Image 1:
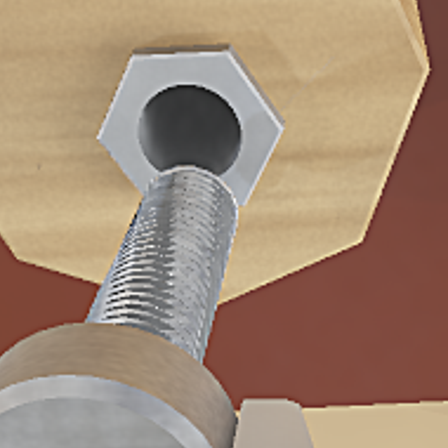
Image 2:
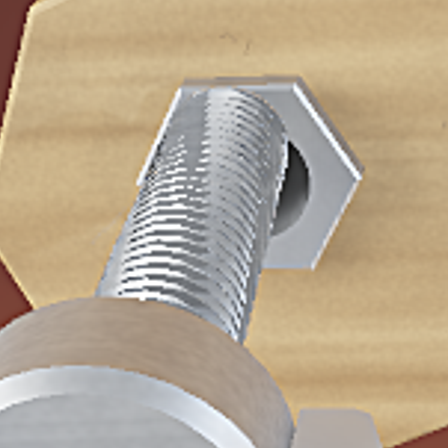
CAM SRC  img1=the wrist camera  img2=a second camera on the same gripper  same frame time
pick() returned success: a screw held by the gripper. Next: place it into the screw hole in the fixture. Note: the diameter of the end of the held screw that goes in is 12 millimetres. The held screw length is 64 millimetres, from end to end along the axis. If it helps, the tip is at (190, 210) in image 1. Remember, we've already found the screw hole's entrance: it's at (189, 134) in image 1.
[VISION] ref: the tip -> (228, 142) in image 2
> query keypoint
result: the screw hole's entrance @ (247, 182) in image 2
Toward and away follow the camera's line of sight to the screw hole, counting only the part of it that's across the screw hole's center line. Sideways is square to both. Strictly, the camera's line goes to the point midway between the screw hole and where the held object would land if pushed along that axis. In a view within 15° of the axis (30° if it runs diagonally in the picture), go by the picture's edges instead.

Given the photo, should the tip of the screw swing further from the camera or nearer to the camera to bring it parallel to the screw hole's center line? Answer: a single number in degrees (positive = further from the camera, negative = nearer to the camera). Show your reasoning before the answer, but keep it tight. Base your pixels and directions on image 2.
If it were straight, the screw would be seen about 22° from end-on
It's seen about 23° from end-on
Its rear end leans 23 - 22 = 1° further from the camera, so its tip points nearer to the camera
=> 1
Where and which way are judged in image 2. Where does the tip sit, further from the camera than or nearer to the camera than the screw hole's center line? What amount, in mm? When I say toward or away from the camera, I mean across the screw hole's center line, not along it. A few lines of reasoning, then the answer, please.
Image 2: tip at (228, 142), screw hole at (247, 182)
Image 1: tip at (190, 210), screw hole at (189, 134)
Let g be the gap along the axis, d the offset away from image 2's camera, and s the offset to the right in image 2
s ≈ -3.3 mm
In image 2 it looks -2.8 mm out along the axis: 0.39 g + 0.92 d + 0.02 s = -2.8
In image 1 it looks 8.7 mm out along the axis: 0.37 g - 0.92 d - 0.13 s = 8.7
Solving: g = 7.3 mm, d = -6.1 mm
=> nearer, 6.1 mm
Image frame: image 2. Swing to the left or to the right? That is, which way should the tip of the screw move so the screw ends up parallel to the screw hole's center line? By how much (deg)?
right, 3°
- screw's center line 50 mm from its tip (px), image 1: (115, 420)
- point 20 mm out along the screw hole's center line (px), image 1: (172, 199)
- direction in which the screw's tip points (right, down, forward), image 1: [0.00, -0.50, 0.87]
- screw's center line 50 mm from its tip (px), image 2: (137, 416)
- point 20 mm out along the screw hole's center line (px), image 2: (214, 261)
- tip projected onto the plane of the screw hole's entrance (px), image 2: (240, 117)
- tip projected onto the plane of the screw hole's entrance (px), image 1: (196, 187)
